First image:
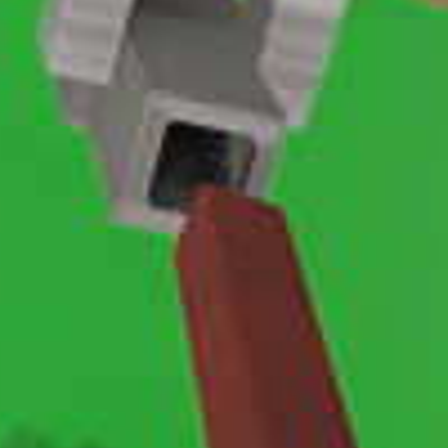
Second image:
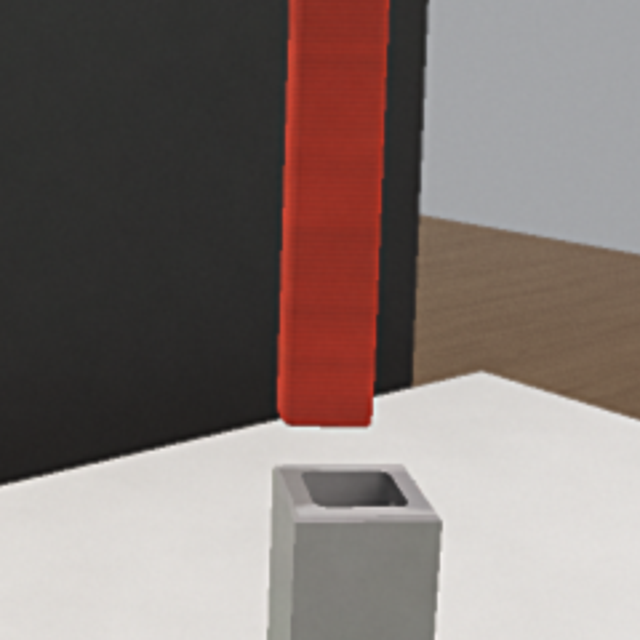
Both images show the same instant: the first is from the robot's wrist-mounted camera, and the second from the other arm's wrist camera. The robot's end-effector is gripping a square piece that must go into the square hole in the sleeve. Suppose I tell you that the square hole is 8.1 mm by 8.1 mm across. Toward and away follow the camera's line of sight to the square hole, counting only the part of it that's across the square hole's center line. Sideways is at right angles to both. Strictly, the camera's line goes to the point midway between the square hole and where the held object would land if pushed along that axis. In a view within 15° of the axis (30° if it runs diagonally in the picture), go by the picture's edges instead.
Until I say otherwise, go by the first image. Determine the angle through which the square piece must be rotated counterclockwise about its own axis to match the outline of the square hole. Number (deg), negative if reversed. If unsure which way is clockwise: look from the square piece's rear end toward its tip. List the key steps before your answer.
Across its tip, its midline runs from (184, 219) to (271, 246)
Matched to the square hole, that would run from (183, 222) to (272, 243)
So it's rolled about 5° clockwise
=> 5

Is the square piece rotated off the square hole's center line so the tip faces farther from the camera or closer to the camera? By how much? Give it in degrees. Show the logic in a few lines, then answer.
If it were straight, the square piece would be seen about 23° from end-on
It's seen about 28° from end-on
Its rear end leans 28 - 23 = 5° farther from the camera, so its tip points closer to the camera
=> Closer, 5°

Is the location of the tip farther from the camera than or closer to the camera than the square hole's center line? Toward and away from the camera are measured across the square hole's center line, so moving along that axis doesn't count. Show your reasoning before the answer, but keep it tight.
The first image: tip at (228, 233), square hole at (201, 172)
The second image: tip at (323, 418), square hole at (353, 488)
Let g be the gap along the axis, d the offset away from the first image's camera, and s the offset to the right in the first image
s ≈ -0.1 mm
In the first image it looks 5.4 mm out along the axis: 0.35 g + 0.94 d = 5.4
In the second image it looks 5.8 mm out along the axis: 0.93 g + 0.23 d - 0.29 s = 5.8
Solving: g = 5.3 mm, d = 3.8 mm
=> Farther

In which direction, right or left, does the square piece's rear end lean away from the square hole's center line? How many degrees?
Left, 5°
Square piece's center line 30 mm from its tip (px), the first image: (277, 434)
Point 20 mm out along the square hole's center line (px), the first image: (240, 259)
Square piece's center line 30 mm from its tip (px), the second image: (335, 74)
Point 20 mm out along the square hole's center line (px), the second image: (364, 262)
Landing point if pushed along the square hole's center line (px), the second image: (320, 475)
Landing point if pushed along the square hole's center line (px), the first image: (218, 210)
